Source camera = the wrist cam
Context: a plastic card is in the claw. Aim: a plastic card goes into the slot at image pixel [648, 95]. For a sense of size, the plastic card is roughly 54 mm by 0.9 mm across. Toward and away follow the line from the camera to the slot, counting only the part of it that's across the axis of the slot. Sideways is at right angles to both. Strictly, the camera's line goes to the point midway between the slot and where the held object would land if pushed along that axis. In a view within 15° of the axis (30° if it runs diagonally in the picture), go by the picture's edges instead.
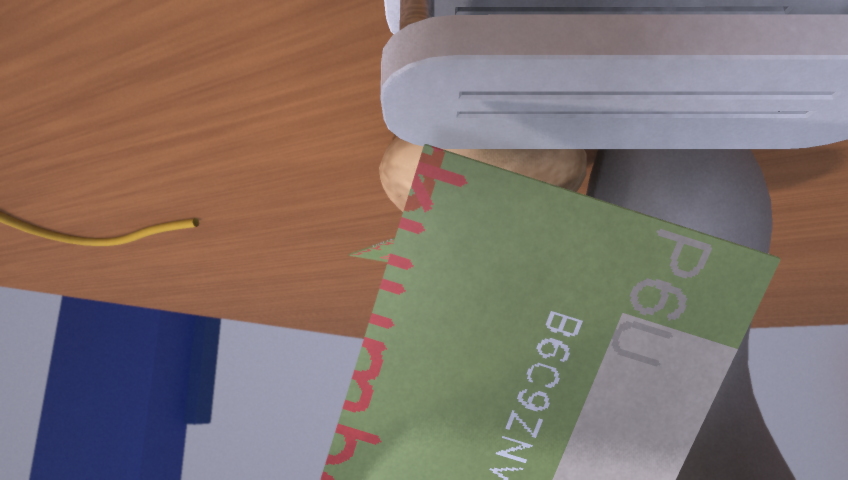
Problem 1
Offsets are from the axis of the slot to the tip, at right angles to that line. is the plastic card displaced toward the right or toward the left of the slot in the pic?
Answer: toward the left

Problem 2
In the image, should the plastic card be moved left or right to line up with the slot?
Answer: Right

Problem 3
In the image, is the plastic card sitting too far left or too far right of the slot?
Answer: Left

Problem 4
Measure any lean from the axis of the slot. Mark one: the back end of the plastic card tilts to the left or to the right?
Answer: left

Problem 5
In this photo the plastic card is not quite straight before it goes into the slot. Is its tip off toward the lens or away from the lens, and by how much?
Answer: Toward the lens, 19.9°

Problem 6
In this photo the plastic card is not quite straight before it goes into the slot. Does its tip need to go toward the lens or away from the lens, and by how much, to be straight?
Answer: Away from the lens, 19.9°

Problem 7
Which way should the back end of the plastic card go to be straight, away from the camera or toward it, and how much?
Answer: Toward the camera, 19.9 degrees.
